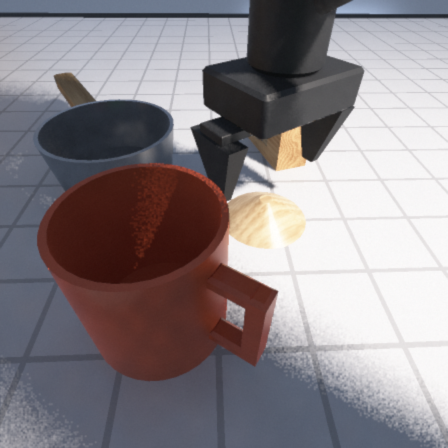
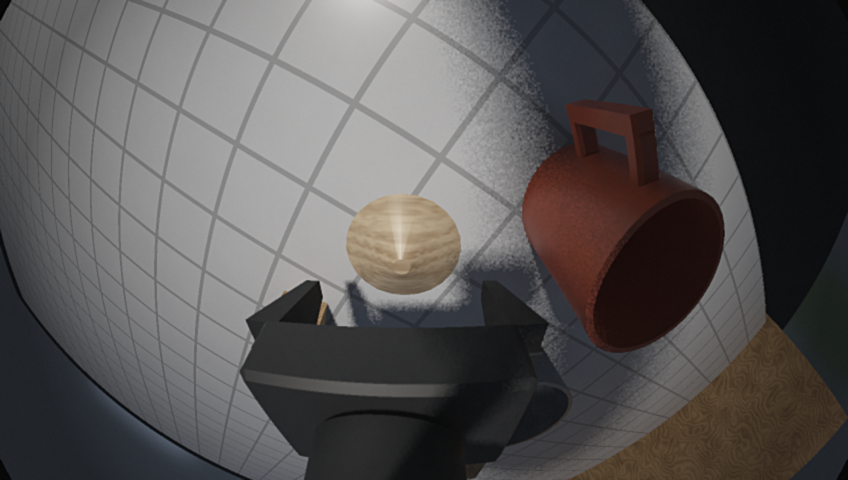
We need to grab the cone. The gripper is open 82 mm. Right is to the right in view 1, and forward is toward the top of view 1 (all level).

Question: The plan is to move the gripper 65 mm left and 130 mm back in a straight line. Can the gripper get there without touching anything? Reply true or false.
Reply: false
